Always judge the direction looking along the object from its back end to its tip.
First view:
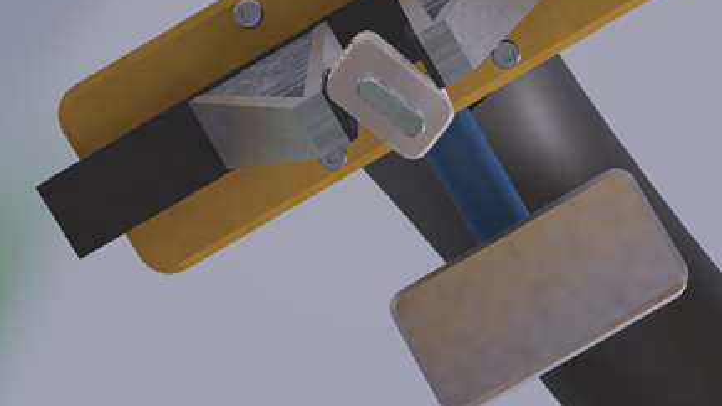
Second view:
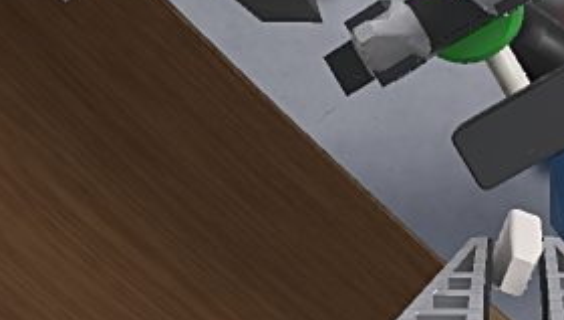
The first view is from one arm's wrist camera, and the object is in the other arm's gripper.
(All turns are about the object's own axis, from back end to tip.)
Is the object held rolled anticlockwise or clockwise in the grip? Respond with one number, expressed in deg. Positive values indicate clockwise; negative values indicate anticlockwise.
21
